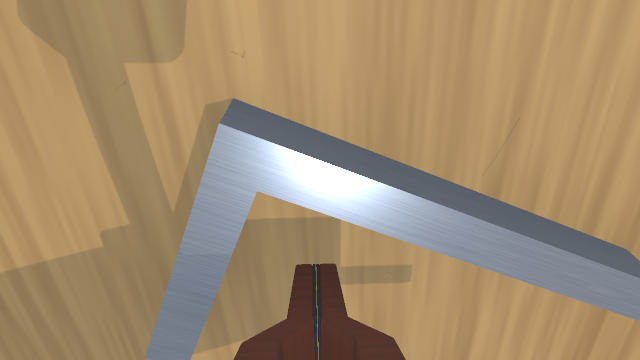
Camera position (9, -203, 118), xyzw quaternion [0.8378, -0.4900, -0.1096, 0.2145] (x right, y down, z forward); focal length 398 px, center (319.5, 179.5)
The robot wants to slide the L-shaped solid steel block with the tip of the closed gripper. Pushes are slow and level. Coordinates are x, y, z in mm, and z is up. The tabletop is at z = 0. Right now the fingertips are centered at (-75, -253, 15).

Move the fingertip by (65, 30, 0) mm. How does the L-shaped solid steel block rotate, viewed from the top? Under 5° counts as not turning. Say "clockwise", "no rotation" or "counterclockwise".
clockwise

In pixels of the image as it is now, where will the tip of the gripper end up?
(340, 80)

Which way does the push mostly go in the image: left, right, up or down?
up

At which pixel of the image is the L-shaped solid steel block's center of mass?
(364, 232)

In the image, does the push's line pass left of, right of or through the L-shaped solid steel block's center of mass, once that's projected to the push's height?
Left of it
